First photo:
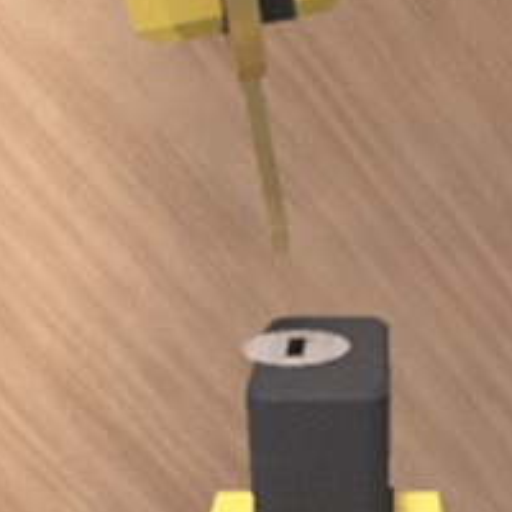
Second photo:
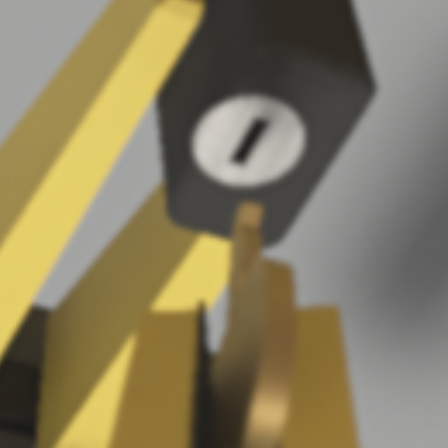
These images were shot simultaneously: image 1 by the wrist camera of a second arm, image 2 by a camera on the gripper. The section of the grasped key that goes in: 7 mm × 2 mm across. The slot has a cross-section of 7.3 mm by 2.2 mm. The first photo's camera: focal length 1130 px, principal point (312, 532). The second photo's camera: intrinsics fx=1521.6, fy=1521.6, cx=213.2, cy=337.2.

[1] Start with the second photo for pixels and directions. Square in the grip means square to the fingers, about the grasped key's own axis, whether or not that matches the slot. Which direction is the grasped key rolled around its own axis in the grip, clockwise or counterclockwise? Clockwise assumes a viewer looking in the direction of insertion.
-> Clockwise
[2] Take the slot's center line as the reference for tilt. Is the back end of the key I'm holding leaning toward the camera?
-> Yes.
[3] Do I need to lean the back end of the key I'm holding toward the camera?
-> No.
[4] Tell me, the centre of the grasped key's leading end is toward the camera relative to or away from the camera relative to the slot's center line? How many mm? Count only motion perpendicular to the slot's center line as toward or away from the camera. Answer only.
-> Away, 0.4 mm
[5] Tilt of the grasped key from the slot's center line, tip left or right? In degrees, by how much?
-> Right, 6°
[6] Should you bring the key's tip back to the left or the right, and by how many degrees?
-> The left, 6°
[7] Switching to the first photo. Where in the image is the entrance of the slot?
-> (295, 347)
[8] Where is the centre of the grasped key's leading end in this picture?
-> (282, 252)
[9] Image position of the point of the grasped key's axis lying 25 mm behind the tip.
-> (238, 18)
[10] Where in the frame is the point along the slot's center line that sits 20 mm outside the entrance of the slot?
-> (289, 177)
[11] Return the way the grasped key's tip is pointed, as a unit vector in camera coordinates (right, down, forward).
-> [0.18, 0.89, 0.42]
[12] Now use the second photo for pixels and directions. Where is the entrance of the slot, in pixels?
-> (249, 141)
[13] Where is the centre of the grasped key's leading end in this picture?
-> (246, 212)
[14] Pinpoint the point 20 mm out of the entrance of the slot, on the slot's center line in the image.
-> (268, 255)
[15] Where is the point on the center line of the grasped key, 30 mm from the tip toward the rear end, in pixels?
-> (240, 390)
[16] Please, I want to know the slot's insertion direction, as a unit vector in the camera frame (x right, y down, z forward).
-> [-0.09, -0.71, 0.70]
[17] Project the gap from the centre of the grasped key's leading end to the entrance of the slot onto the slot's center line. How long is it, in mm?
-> 11.9 mm
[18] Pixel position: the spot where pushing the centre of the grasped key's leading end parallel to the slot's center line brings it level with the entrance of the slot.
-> (236, 146)
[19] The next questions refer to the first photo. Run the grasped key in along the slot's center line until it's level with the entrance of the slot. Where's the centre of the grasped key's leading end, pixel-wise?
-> (286, 350)
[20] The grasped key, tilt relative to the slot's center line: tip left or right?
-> Right
